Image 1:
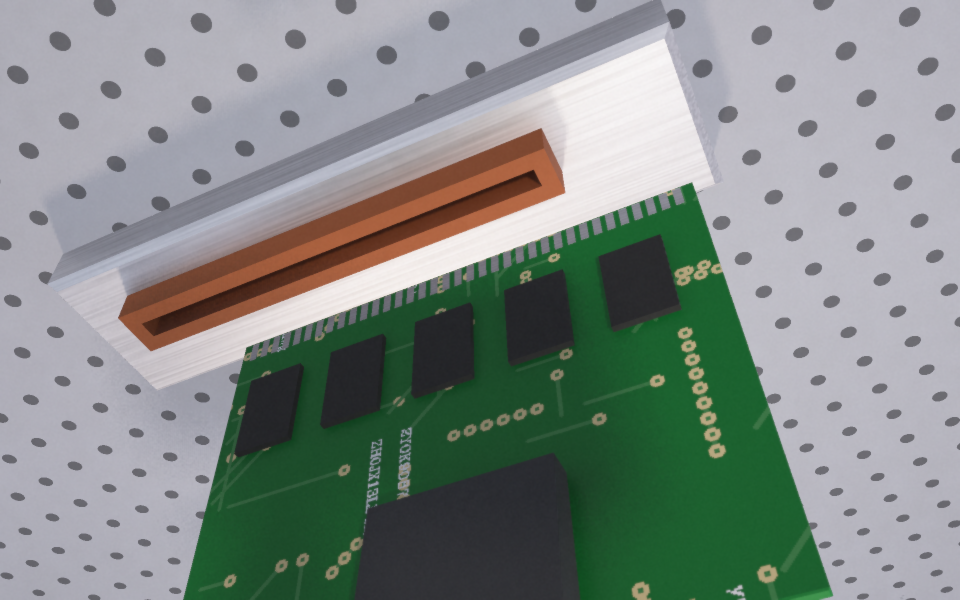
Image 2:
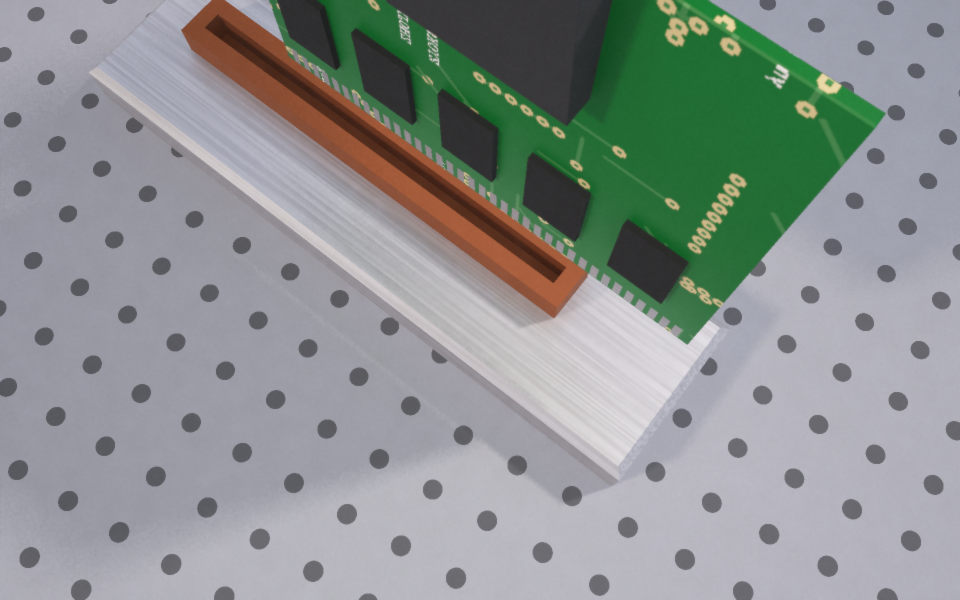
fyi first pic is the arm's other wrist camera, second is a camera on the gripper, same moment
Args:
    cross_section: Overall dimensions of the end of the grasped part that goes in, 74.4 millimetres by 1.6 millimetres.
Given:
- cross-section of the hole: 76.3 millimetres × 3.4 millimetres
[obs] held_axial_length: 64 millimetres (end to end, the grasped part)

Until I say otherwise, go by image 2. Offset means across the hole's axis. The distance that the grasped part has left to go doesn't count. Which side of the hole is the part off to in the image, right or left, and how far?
Right, 15 mm
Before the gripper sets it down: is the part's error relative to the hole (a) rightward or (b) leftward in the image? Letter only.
a
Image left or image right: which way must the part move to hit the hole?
Image left
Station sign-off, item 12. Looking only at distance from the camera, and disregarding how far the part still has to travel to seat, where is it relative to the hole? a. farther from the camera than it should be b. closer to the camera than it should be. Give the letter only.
b
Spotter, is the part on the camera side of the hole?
Yes
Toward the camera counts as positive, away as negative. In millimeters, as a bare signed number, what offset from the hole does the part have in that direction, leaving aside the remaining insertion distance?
17
